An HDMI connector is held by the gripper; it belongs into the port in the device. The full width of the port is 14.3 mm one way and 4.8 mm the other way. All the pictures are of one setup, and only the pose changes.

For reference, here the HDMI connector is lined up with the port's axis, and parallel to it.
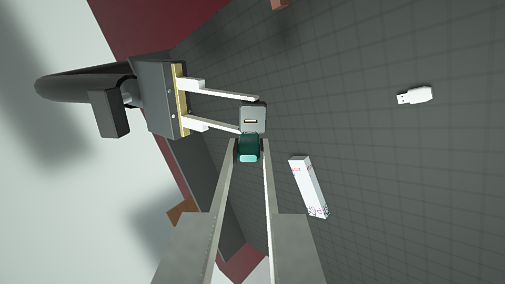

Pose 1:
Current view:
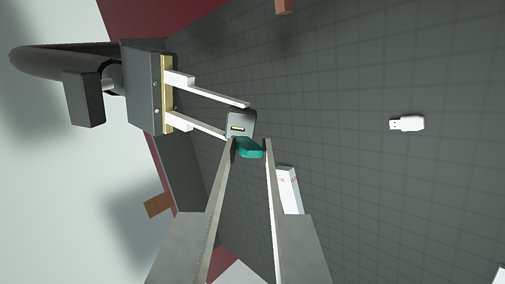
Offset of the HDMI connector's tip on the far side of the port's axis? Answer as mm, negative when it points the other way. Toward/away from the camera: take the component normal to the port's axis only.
0.8
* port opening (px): x=237, y=128
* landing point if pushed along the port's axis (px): x=239, y=129
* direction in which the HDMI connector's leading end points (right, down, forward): [-0.32, -0.26, 0.91]
